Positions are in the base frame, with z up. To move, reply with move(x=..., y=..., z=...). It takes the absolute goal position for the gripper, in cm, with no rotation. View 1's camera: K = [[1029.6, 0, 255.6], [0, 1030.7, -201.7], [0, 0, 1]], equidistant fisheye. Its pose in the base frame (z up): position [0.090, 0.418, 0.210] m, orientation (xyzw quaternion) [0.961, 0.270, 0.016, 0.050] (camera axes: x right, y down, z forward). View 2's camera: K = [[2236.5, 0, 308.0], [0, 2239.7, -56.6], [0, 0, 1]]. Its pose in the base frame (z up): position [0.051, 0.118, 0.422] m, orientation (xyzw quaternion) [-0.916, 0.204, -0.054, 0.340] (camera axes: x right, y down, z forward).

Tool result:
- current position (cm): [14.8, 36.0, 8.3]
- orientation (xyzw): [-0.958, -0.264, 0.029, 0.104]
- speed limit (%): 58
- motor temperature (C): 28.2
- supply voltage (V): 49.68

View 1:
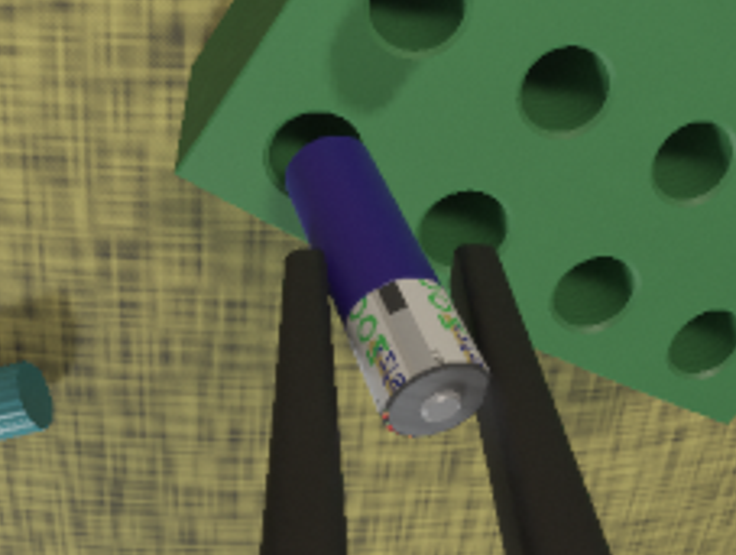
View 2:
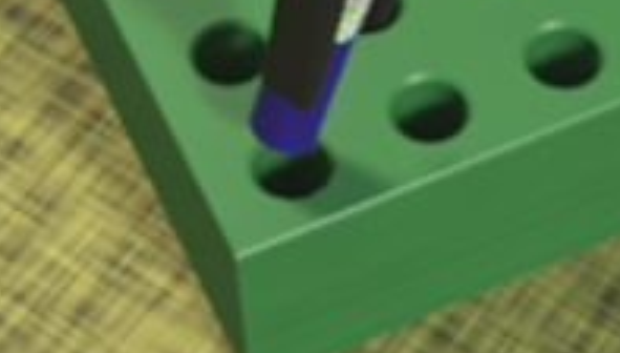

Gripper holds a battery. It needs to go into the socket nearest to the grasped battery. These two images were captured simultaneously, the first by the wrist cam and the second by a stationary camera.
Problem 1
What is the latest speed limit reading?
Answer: 58%

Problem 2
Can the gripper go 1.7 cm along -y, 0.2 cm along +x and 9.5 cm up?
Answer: move(x=15.0, y=34.3, z=17.8)
